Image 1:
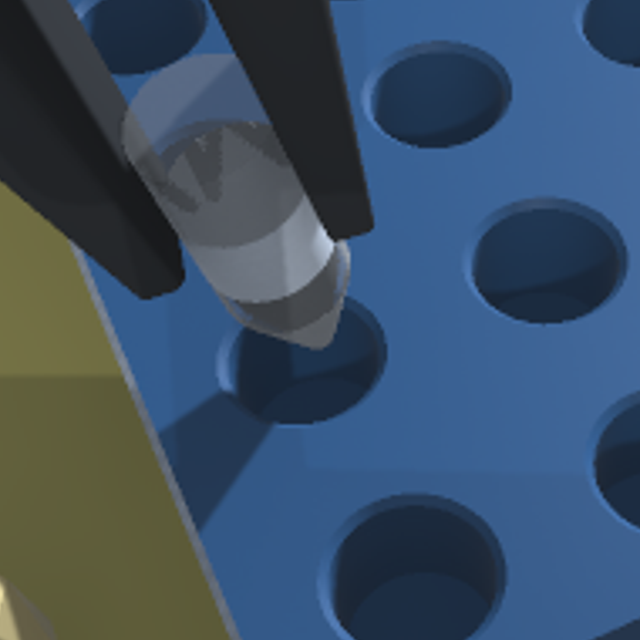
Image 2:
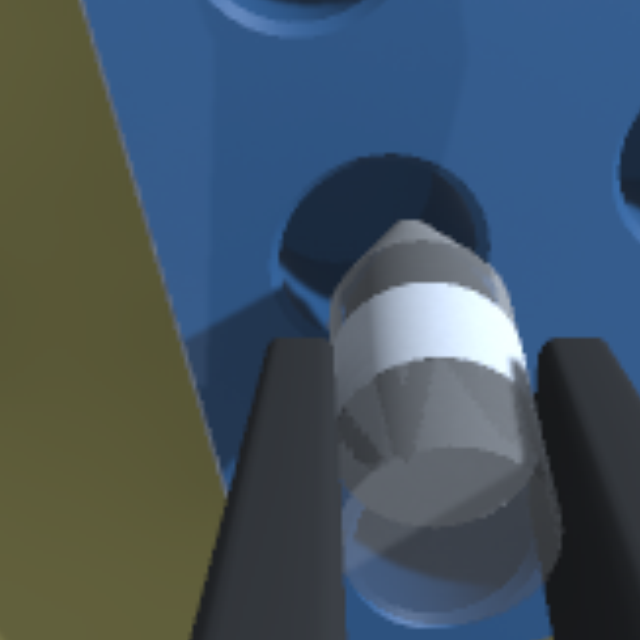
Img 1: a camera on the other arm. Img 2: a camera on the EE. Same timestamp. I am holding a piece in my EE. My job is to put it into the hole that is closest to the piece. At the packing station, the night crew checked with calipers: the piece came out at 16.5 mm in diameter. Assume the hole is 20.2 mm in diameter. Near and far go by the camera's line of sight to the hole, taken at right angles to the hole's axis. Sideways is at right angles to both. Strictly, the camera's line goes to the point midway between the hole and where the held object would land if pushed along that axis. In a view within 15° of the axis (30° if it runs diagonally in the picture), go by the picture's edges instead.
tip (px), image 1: [318, 335]
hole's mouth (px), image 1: [301, 355]
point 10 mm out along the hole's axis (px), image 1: [290, 308]
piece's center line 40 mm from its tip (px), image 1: [212, 141]
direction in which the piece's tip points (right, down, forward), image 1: [0.18, 0.39, 0.90]
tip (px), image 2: [408, 237]
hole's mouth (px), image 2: [380, 258]
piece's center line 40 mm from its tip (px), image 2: [444, 503]
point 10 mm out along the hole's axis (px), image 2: [403, 305]
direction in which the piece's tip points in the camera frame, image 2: [0.00, -0.41, 0.91]
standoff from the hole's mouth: 1 mm
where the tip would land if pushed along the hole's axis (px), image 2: [407, 234]
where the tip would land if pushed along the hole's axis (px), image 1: [319, 337]
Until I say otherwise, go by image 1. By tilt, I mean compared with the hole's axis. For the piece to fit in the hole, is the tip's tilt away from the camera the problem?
Yes
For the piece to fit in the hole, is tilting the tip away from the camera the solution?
No
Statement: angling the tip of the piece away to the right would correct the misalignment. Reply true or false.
false
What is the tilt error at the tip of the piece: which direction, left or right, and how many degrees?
Right, 9°
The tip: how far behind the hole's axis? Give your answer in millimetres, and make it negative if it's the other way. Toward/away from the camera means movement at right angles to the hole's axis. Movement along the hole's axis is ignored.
2
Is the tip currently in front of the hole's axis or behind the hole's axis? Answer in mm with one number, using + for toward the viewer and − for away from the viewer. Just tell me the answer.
-2
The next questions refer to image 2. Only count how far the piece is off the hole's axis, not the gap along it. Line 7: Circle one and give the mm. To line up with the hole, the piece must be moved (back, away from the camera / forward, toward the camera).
Back, away from the camera, 1 mm
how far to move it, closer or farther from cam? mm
farther, 1 mm
